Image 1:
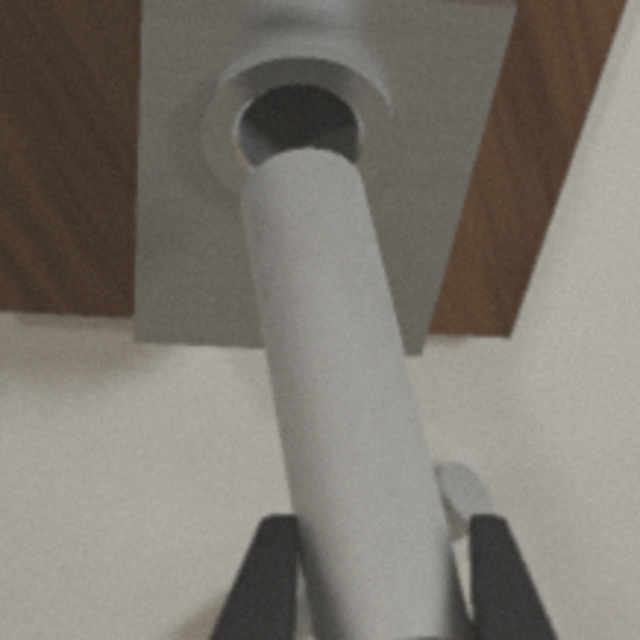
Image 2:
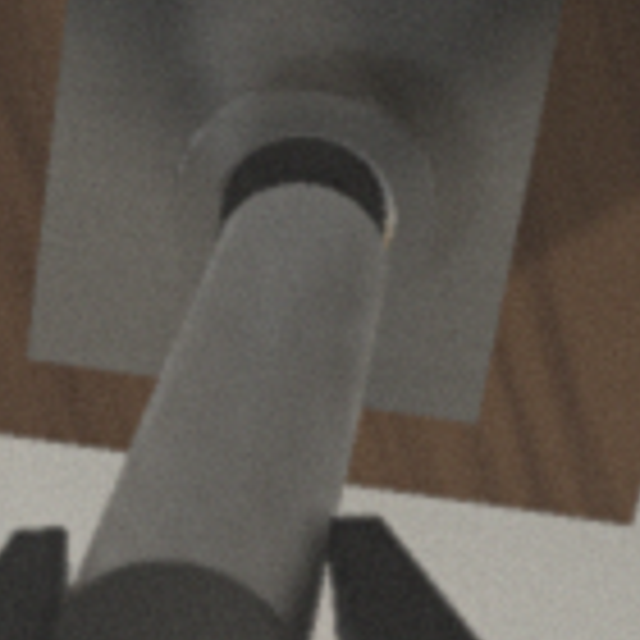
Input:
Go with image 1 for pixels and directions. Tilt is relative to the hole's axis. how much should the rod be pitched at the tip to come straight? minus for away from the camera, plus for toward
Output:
-2°

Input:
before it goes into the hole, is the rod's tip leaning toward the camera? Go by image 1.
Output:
yes

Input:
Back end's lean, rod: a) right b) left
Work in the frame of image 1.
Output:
a

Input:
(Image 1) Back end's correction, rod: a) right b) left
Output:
b
